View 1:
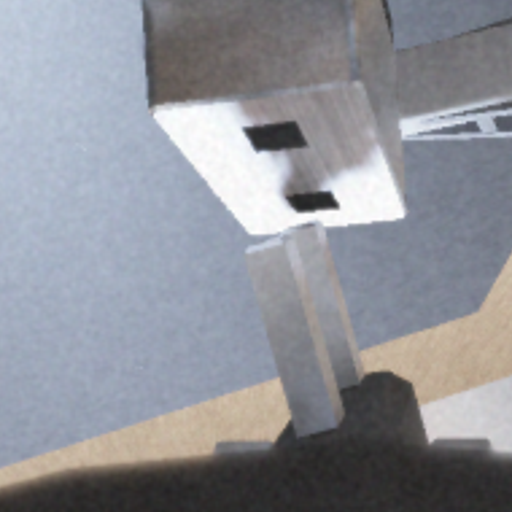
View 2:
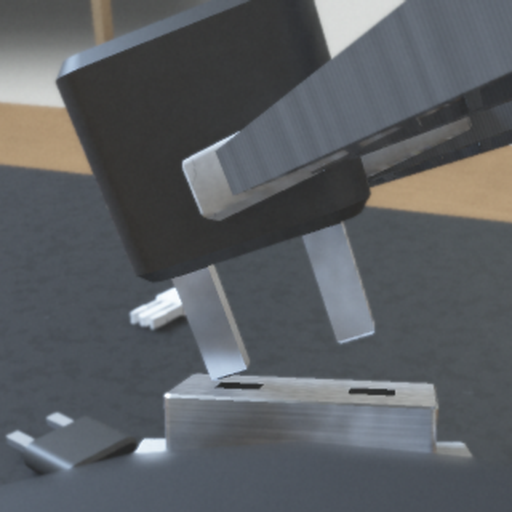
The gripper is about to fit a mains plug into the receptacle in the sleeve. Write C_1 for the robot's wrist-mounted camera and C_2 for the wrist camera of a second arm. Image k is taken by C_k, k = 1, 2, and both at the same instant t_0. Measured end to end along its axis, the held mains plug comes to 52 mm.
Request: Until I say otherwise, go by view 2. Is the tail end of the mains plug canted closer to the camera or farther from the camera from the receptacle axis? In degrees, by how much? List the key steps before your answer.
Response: If it were straight, the mains plug would be seen about 81° from end-on
It's seen about 75° from end-on
Its tail end leans 81 - 75 = 6° closer to the camera, so its tip points farther from the camera
Answer: closer, 6°
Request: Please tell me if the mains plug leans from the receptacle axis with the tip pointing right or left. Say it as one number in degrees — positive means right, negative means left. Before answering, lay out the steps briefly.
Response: Tip at (293, 354)
50 mm back along its center line: (181, 37)
If it were straight, that would be at (298, 24)
The difference has a component of 114.4 px left
At about 6.8 px/mm, that's 114.4 / 6.8 = 16.8 mm
Its tail end leans asin(16.8 / 50) = 20° that way, so its tip points right
Answer: +20
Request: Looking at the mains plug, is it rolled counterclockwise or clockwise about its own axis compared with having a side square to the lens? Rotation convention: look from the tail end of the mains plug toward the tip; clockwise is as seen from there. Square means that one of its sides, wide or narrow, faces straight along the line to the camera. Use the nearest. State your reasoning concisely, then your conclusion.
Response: Across its tip, its midline runs from (214, 378) to (375, 330)
Square to the camera, that would run from (213, 383) to (374, 326)
So it's rolled about 11° clockwise
Answer: clockwise
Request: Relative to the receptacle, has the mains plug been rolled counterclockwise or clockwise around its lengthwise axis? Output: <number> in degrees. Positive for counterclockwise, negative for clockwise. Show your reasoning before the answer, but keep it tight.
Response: Across its tip, its midline runs from (214, 378) to (375, 330)
Matched to the receptacle, that would run from (215, 377) to (375, 330)
So it's rolled about 1° counterclockwise
Answer: +1
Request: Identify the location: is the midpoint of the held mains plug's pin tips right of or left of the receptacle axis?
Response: left
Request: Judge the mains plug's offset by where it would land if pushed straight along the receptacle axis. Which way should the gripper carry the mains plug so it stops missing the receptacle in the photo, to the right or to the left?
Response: It should carry it to the right.
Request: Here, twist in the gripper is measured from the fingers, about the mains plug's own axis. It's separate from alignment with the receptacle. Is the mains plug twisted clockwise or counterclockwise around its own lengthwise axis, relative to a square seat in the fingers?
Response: counterclockwise
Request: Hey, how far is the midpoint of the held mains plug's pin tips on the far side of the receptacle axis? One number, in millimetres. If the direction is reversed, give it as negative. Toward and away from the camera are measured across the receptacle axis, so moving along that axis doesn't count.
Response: +2.2
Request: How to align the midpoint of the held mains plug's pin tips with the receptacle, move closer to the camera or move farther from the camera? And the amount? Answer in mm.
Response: closer, 2.2 mm
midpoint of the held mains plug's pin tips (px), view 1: (285, 231)
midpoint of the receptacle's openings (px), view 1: (296, 172)
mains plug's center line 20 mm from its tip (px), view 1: (339, 418)
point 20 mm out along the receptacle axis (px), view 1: (310, 369)
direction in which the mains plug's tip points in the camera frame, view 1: [-0.27, -0.95, -0.18]
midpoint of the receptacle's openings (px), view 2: (305, 388)
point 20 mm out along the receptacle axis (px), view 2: (307, 265)
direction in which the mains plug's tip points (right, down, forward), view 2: [0.32, 0.88, 0.35]
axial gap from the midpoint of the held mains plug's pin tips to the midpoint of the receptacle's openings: 5.3 mm
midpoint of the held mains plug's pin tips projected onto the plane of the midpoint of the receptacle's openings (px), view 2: (293, 385)
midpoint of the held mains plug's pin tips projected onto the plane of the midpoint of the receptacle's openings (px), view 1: (281, 181)
